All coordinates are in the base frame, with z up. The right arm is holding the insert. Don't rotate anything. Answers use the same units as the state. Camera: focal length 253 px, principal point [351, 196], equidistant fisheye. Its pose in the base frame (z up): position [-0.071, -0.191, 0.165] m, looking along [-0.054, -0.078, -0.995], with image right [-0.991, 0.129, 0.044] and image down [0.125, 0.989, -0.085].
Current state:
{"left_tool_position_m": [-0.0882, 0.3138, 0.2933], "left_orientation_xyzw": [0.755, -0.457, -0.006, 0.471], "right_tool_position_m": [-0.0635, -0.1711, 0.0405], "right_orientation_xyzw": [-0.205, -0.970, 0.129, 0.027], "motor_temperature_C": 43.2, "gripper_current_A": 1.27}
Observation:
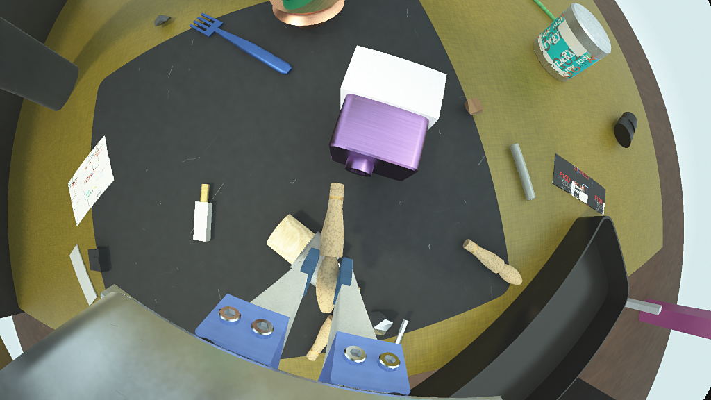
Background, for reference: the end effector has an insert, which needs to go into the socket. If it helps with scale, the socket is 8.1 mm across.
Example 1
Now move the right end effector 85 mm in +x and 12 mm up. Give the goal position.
[0.0215, -0.1711, 0.0525]
